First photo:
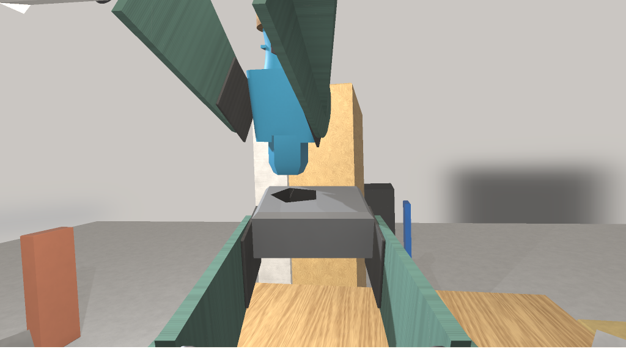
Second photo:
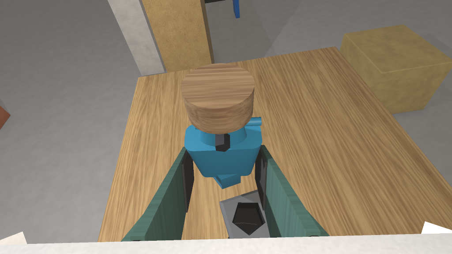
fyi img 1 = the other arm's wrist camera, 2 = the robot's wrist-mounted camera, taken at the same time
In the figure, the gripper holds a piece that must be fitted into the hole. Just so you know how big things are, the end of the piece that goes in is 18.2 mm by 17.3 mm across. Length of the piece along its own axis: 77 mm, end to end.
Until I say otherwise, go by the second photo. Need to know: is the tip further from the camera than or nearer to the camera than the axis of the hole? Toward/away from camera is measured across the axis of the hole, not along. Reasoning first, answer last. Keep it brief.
The second photo: tip at [227, 177], hole at [248, 216]
The first photo: tip at [288, 173], hole at [295, 194]
Let g be the gap along the axis, d the offset away from the second photo's camera, and s the offset to the right in the second photo
s ≈ -13.7 mm
In the second photo it looks 17.4 mm out along the axis: 0.2 g + 0.95 d + 0.23 s = 17.4
In the first photo it looks 10.0 mm out along the axis: 0.95 g + 0.27 d - 0.13 s = 10.0
Solving: g = 2.7 mm, d = 21.1 mm
Answer: further
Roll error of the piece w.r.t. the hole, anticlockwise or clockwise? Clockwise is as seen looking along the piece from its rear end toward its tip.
clockwise
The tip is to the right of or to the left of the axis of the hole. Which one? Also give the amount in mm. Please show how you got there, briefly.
Tip at [227, 177], hole at [248, 216]
Gap along the axis ≈ 2.5 mm
Pushed straight in, it lands at [227, 178]
Its miss has a component of 23.3 px to the left
Scale that way ≈ 1.7 px/mm
Offset = 23.3 / 1.7 = 13.7 mm
Answer: left, 13.7 mm
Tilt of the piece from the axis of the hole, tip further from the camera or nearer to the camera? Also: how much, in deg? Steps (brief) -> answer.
Tip at [227, 177]
50 mm back along its center line: [222, 129]
If it were straight, that would be at [225, 137]
The difference has a component of 8.2 px further from the camera
At about 2.0 px/mm, that's 8.2 / 2.0 = 4.1 mm
Its rear end leans asin(4.1 / 50) = 5° that way, so its tip points nearer to the camera
Answer: nearer, 5 degrees
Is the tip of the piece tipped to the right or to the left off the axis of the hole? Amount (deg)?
right, 2 degrees
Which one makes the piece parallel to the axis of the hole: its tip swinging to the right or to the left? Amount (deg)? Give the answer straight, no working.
left, 2 degrees
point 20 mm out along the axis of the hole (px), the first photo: [294, 143]
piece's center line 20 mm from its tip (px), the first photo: [287, 128]
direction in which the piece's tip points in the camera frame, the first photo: [0.00, 0.99, 0.16]
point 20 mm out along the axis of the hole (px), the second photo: [250, 208]
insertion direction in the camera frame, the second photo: [0.02, 0.52, 0.85]
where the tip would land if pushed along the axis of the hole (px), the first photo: [288, 178]
